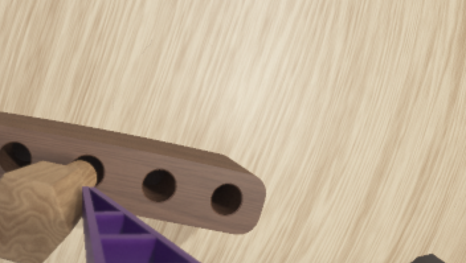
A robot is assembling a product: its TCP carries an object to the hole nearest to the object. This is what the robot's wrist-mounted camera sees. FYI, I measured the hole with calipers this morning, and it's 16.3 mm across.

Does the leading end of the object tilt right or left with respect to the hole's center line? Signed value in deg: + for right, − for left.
6.5

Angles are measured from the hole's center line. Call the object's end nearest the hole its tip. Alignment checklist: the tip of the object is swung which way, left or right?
right

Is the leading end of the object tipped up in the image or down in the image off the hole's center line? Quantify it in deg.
Down, 6.5 deg

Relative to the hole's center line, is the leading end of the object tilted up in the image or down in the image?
Down
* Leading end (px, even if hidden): x=80, y=176
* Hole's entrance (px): x=87, y=172
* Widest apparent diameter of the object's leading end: 24 px
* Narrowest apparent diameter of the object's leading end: 24 px
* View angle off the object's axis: 11.7 deg

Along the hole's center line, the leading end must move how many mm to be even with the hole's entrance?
Can't tell exactly from nearly end-on: roughly 2 to 22 mm. A side view would help.
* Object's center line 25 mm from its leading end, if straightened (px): x=77, y=192
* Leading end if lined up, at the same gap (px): x=86, y=178
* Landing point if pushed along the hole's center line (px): x=81, y=170
